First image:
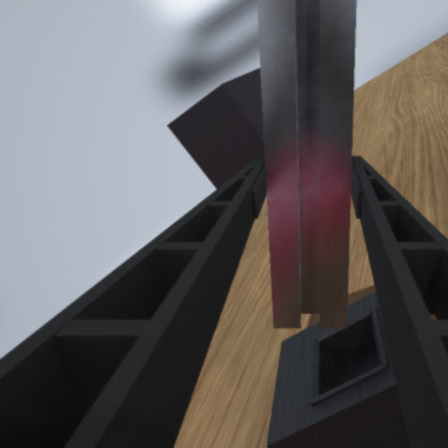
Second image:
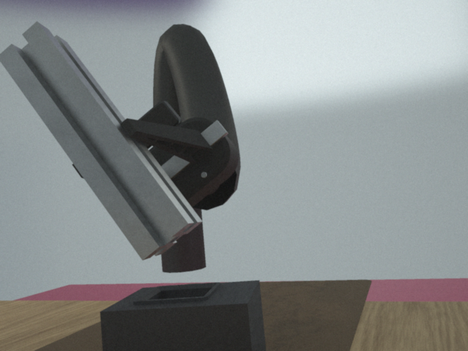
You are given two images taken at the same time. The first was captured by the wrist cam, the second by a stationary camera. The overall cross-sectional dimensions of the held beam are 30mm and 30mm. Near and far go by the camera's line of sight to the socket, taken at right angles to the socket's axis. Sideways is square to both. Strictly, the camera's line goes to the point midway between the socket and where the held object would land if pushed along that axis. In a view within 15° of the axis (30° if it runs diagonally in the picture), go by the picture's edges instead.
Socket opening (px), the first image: (344, 349)
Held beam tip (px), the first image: (311, 303)
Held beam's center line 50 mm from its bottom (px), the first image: (310, 200)
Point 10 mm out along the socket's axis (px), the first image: (332, 334)
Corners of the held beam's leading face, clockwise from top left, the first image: (281, 282), (342, 282), (347, 328), (273, 328)
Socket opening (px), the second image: (179, 291)
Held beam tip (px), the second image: (174, 239)
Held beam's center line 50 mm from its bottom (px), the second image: (120, 167)
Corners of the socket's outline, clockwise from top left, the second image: (142, 299), (161, 287), (213, 283), (200, 295)
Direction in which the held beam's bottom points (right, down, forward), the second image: [0.61, 0.78, -0.16]
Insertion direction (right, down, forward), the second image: [0.09, 0.99, -0.07]
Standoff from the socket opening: 27 mm
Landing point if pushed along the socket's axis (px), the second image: (178, 292)
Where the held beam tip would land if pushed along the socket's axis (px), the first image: (343, 345)
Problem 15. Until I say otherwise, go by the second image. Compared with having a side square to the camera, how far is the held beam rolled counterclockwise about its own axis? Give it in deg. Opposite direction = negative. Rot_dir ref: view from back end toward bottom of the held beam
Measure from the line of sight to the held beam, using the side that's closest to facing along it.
-16
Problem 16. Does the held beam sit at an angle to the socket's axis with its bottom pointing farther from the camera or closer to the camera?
Closer
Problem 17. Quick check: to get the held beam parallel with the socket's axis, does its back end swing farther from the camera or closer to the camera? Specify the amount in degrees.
Closer, 12 degrees
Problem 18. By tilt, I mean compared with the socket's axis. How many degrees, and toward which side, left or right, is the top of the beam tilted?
31 degrees, left
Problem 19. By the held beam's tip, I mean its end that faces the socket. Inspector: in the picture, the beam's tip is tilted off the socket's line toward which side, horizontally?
Right
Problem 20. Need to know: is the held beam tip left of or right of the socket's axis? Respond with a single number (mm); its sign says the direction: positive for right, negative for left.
-1
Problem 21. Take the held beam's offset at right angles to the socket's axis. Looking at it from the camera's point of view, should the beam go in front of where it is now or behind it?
behind
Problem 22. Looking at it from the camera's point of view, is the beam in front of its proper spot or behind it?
front
